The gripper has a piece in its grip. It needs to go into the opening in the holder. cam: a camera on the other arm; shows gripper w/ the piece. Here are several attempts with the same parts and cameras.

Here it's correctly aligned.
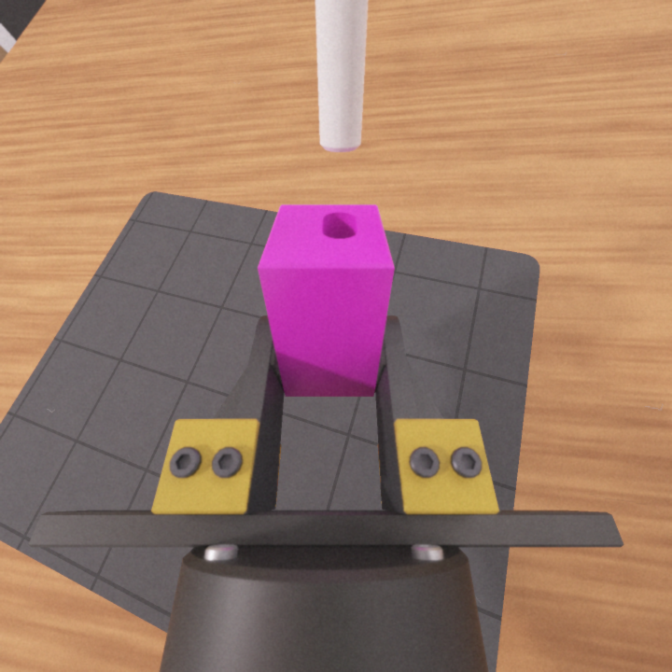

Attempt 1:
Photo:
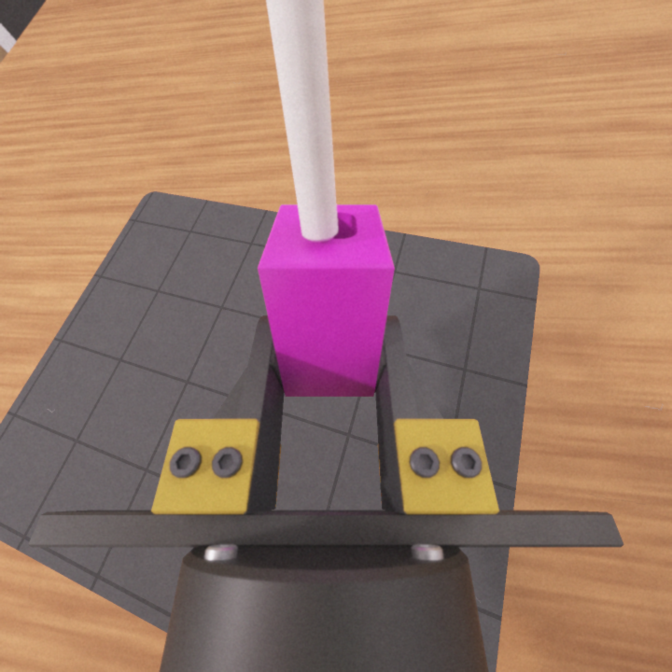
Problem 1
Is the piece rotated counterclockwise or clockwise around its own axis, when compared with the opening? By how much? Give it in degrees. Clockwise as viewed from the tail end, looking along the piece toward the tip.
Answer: 2 degrees counterclockwise

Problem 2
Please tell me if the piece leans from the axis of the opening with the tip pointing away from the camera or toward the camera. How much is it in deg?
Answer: 0 degrees

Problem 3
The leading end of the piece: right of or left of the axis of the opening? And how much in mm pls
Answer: 4.4 mm left

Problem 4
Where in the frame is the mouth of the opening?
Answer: (339, 224)

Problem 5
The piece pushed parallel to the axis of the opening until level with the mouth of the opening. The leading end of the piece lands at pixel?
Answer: (320, 233)

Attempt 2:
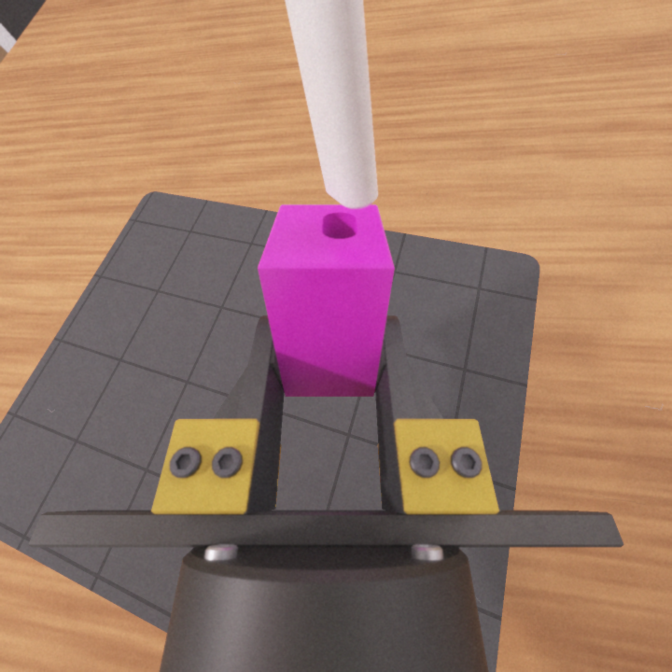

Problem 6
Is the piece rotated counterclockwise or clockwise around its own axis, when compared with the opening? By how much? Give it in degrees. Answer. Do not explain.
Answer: 27 degrees counterclockwise

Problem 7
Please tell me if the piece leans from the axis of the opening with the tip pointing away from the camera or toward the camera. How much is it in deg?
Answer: 8 degrees away

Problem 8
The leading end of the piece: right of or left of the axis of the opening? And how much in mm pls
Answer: 2.5 mm right

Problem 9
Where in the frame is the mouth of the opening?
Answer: (339, 224)

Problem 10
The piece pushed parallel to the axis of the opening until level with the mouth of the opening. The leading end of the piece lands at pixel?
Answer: (350, 230)

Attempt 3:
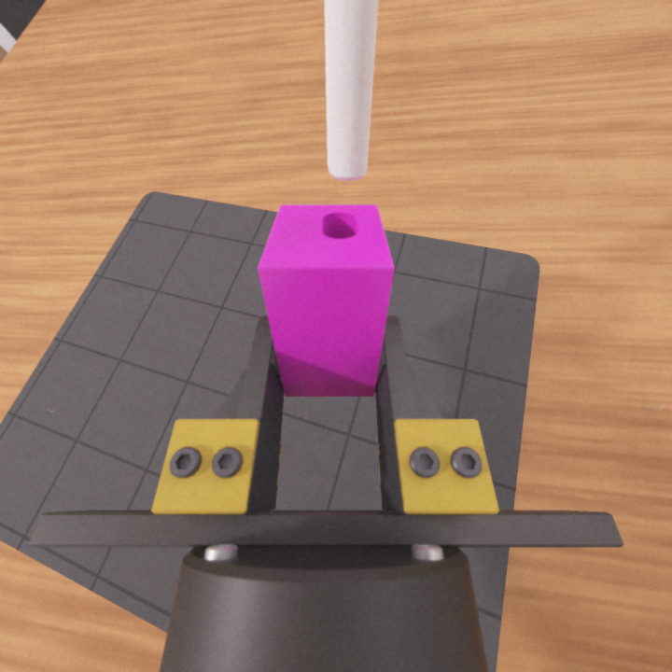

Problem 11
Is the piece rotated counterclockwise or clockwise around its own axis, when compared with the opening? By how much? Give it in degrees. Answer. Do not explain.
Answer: 4 degrees counterclockwise

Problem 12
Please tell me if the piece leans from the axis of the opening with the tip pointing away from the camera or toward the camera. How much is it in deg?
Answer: 0 degrees

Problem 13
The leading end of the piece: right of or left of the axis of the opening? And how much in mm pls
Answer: 1.4 mm right

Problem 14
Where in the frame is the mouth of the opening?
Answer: (339, 224)

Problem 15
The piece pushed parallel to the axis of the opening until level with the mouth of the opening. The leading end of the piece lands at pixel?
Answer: (345, 223)

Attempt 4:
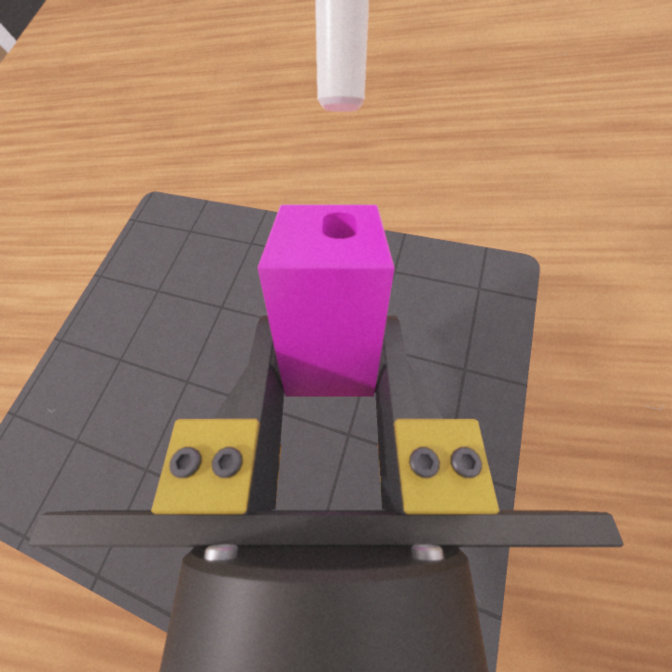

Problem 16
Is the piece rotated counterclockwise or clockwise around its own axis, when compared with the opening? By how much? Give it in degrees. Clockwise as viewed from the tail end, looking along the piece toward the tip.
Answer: 2 degrees clockwise

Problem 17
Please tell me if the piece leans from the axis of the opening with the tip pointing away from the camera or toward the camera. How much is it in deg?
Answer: 11 degrees toward

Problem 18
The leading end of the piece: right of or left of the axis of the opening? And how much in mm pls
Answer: 0.1 mm right

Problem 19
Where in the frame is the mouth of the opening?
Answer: (339, 224)

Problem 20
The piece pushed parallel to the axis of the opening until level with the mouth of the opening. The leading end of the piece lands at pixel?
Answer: (340, 230)
